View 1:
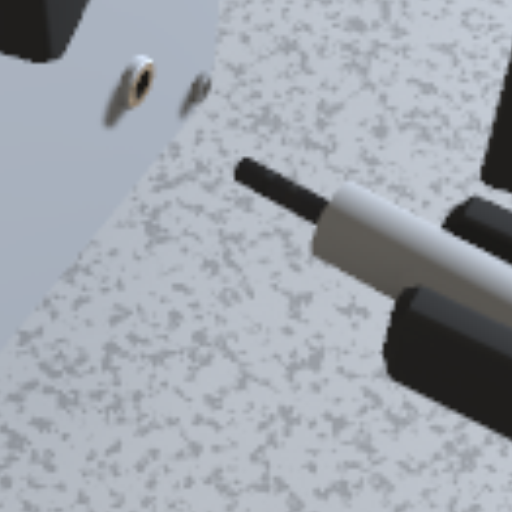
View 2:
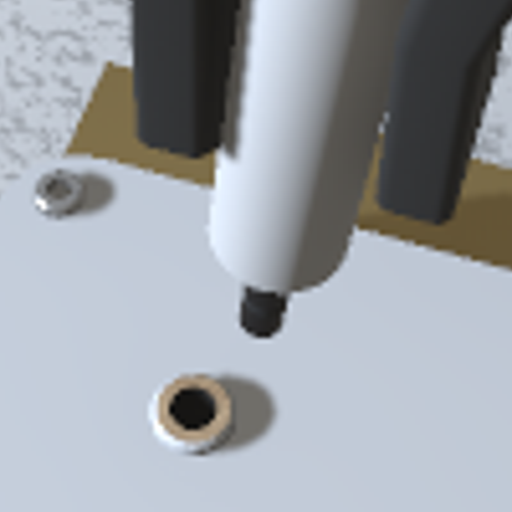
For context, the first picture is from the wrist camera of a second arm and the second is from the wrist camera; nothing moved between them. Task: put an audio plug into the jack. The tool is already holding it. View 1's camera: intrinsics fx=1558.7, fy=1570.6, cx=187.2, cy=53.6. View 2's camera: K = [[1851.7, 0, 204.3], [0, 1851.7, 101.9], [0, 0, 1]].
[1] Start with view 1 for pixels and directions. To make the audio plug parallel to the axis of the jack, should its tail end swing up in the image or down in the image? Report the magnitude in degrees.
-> 3.3° up
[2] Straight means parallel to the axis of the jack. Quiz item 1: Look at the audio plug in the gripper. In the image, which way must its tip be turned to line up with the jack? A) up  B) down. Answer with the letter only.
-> B
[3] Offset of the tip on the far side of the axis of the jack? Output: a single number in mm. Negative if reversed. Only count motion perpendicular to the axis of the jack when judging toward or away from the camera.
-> -3.5
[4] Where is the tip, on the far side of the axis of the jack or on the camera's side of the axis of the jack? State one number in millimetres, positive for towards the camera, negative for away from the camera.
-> 3.5
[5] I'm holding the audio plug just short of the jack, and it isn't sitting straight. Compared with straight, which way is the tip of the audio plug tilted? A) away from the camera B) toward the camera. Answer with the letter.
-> A
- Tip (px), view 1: [238, 167]
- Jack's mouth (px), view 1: [141, 85]
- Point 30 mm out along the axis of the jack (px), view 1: [343, 176]
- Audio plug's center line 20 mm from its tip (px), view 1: [374, 241]
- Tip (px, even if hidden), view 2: [260, 321]
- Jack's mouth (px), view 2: [193, 408]
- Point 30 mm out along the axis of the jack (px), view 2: [190, 220]
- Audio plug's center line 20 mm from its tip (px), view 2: [288, 186]
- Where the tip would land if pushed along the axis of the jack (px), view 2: [256, 425]
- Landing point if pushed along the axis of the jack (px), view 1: [119, 112]
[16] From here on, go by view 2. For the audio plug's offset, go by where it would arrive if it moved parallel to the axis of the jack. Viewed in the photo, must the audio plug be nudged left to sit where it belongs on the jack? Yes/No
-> Yes
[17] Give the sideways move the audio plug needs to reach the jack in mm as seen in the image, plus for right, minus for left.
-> -5.4 mm
